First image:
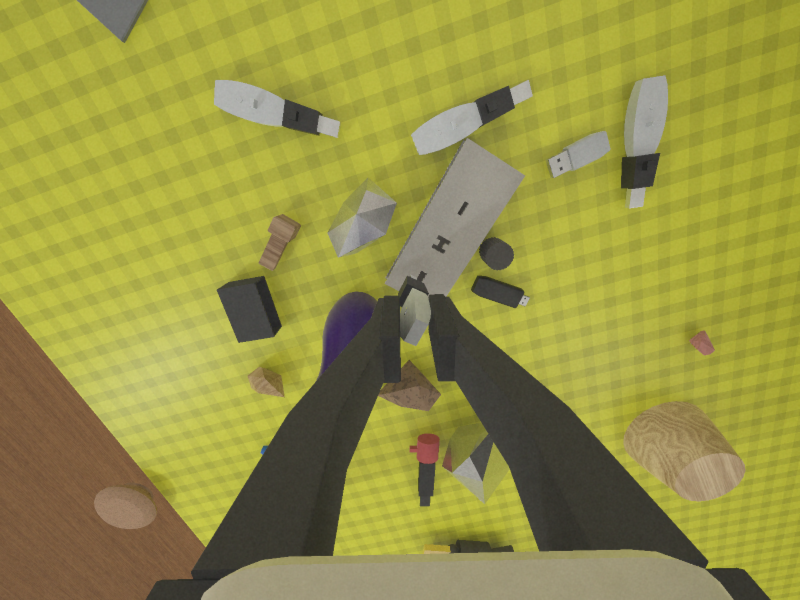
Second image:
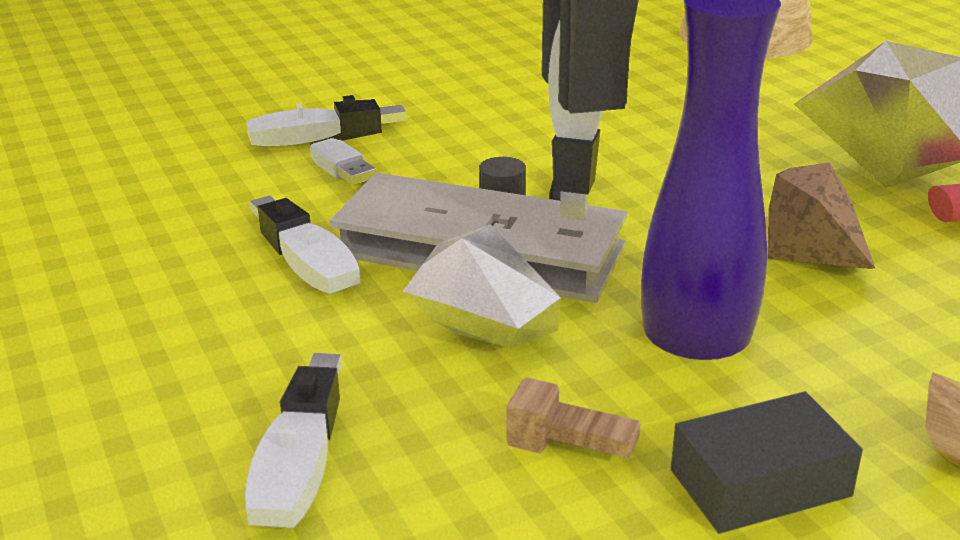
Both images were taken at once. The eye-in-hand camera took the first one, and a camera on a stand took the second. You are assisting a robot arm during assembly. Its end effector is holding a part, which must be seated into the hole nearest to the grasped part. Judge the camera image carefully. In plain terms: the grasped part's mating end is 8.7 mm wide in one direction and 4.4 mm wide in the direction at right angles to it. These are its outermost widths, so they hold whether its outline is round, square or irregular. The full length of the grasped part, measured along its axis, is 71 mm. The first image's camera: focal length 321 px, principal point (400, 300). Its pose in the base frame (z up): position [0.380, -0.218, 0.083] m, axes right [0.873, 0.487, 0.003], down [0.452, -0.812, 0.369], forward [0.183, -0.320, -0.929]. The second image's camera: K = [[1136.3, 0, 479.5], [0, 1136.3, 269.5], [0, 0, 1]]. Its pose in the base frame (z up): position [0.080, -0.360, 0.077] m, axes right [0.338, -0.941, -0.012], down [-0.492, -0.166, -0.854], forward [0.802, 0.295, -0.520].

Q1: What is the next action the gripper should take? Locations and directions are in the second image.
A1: Roll the part 4° clockwise, as seen from its back end. Move the part 1.0 mm left and 7.4 mm farther from the camera. Then slide it straight in.

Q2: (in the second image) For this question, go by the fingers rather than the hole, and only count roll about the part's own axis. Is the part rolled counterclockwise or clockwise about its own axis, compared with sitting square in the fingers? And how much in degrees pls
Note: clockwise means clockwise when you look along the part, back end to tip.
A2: 27° clockwise
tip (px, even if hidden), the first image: (410, 281)
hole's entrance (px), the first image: (420, 277)
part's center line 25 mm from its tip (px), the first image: (412, 295)
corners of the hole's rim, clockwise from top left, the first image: (421, 270), (427, 273), (420, 284), (414, 281)
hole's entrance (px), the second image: (570, 232)
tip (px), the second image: (573, 216)
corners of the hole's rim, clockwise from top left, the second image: (560, 227), (583, 231), (580, 237), (556, 233)
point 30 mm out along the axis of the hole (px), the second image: (572, 156)
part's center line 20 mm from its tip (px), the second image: (575, 164)
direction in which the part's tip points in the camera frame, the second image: [0.01, 0.85, 0.52]
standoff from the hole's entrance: 10.6 mm
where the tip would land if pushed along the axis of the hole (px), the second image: (572, 242)
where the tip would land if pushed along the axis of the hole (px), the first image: (410, 276)
